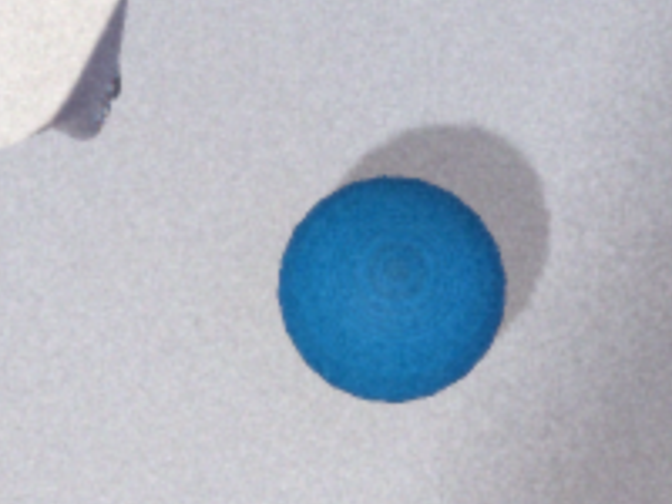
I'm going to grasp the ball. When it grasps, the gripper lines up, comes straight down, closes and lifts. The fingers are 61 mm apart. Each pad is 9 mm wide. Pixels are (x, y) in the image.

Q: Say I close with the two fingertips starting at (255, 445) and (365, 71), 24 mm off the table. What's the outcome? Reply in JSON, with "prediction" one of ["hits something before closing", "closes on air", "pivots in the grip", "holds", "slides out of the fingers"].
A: {"prediction": "slides out of the fingers"}
